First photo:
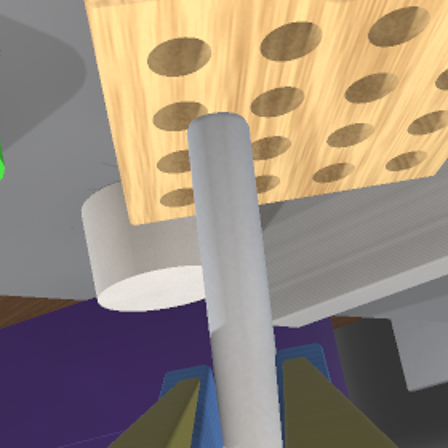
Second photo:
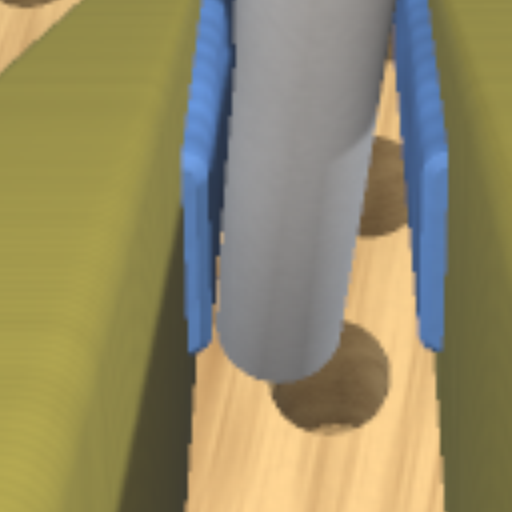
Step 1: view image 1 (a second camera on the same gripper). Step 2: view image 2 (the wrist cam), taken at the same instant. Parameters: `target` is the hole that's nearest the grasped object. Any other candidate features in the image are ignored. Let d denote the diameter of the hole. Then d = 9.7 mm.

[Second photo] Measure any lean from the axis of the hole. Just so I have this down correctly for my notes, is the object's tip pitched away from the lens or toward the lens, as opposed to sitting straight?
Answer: Toward
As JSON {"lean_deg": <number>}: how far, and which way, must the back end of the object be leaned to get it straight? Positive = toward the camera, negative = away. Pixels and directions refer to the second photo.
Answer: {"lean_deg": 4}
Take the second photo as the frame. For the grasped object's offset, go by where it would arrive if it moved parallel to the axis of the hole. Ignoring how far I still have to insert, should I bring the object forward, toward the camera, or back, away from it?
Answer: I should bring it back.
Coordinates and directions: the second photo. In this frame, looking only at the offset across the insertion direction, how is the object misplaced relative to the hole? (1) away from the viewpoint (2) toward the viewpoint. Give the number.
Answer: 2
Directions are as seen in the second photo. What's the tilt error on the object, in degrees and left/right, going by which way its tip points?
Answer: 6° left
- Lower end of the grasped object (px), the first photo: x=217, y=124
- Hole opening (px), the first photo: x=179, y=57
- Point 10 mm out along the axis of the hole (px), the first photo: x=192, y=120
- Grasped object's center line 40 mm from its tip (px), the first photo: x=249, y=401
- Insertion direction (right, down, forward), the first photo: [-0.21, -0.97, 0.14]
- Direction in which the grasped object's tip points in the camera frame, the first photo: [-0.12, -0.99, 0.05]
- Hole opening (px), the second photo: x=329, y=375
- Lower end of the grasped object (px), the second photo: x=278, y=331
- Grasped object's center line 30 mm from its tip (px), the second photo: x=304, y=94
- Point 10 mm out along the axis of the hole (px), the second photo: x=326, y=324
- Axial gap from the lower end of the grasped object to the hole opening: 12.4 mm
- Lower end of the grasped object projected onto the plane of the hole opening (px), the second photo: x=285, y=395
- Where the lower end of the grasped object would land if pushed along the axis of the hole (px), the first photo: x=200, y=45
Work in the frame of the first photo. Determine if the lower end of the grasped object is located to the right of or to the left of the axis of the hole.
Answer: Right
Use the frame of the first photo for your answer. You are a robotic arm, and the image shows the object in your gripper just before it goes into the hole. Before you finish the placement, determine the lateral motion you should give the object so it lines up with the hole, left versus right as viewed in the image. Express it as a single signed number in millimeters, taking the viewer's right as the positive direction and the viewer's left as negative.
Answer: -3.3 mm
